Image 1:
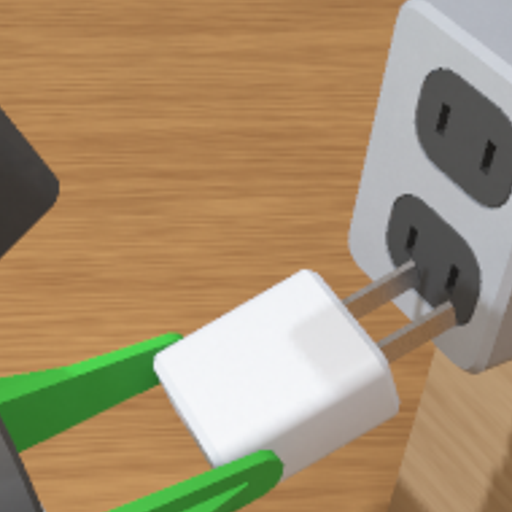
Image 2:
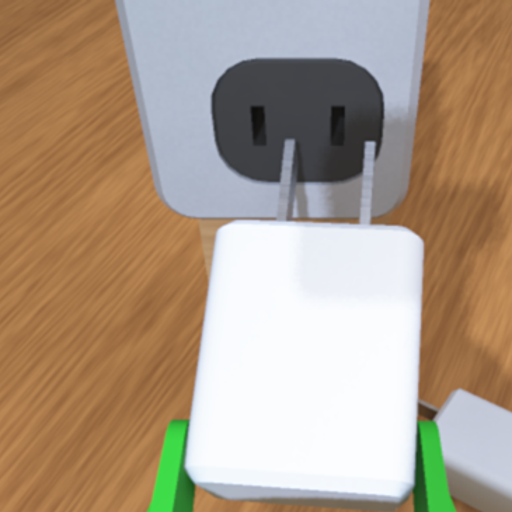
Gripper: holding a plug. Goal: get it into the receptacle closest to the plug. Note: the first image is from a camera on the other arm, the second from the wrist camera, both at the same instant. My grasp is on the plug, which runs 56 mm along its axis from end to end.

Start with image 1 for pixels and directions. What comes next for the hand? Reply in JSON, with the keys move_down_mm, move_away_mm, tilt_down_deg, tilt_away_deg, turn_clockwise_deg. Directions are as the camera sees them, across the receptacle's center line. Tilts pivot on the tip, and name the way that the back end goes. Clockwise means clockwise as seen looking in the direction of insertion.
{"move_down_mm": -6.0, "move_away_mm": 0.9, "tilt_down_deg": -10, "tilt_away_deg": -21, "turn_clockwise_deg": 2}
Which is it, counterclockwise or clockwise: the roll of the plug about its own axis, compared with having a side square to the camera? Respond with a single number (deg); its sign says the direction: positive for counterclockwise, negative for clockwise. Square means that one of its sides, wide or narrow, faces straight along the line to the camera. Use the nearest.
35
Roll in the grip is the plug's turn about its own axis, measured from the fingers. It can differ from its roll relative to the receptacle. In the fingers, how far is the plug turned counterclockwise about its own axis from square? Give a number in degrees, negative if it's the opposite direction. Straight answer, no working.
3
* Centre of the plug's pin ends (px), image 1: x=435, y=290
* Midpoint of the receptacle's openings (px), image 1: x=431, y=259
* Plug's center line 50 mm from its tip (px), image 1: x=218, y=416
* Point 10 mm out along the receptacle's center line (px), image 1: x=391, y=274
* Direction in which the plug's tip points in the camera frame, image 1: [0.87, -0.50, 0.03]
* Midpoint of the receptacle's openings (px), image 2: x=298, y=126
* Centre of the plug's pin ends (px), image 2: x=331, y=151
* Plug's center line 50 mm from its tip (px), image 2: x=304, y=454
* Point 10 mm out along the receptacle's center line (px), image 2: x=296, y=161
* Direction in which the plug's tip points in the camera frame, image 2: [0.08, -0.95, 0.30]
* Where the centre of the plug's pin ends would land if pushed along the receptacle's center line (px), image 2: x=330, y=142
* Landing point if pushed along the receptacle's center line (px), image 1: x=445, y=287
